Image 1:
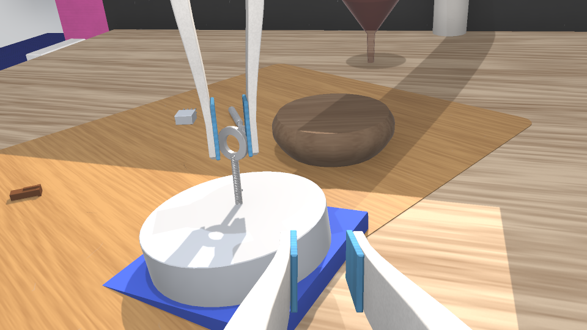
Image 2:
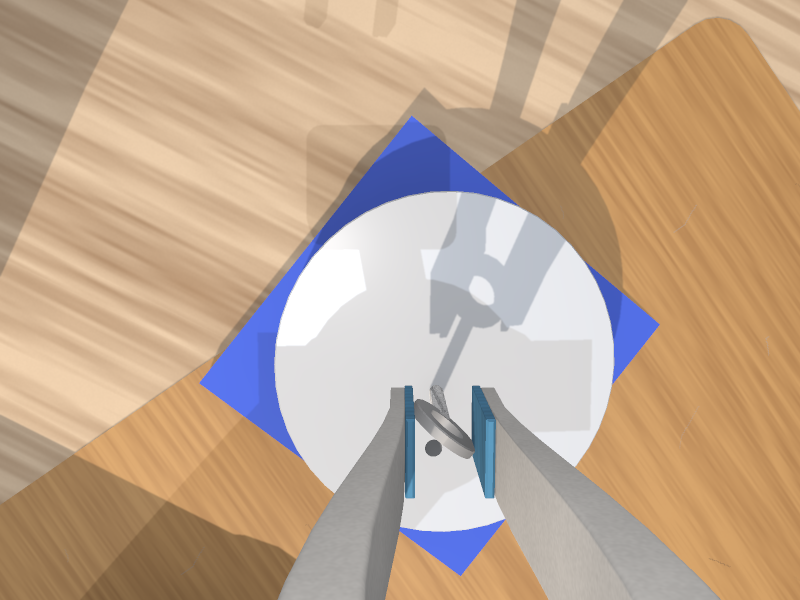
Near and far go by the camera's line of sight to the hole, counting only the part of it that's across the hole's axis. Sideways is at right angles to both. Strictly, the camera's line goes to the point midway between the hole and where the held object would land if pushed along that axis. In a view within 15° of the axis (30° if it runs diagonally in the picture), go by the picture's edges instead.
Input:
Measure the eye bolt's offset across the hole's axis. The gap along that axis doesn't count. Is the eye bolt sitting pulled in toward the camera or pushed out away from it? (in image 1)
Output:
Pulled in toward the camera, 16 mm.

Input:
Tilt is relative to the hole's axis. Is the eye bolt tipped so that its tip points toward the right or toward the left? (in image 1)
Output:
Its tip points toward the left.

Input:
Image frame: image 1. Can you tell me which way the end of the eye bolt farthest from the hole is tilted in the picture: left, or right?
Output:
Right

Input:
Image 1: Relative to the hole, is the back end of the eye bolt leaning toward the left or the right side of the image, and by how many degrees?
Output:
Toward the right side, 6 degrees

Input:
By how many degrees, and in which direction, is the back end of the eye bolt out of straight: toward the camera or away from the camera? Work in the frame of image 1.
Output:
2°, away from the camera

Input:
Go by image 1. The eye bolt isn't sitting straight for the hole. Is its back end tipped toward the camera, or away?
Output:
Away
